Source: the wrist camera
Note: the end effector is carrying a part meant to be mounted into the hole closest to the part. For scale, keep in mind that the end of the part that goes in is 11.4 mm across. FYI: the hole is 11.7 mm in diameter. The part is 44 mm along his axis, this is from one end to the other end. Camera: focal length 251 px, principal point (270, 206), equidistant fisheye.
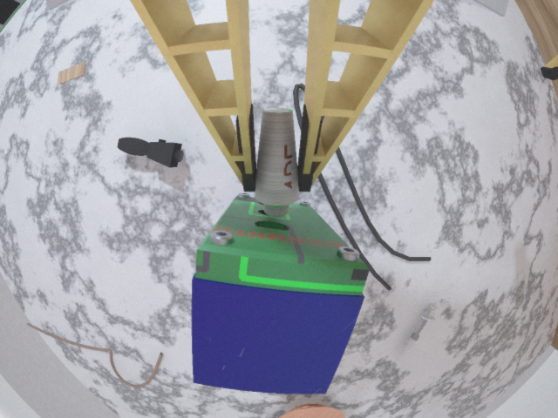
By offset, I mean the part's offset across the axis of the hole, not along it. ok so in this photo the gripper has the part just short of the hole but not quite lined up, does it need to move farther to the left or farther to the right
farther to the left
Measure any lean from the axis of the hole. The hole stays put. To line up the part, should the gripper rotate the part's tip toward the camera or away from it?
Rotate the tip 21° toward the camera.
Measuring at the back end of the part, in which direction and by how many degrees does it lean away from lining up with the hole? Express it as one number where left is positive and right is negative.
+7°
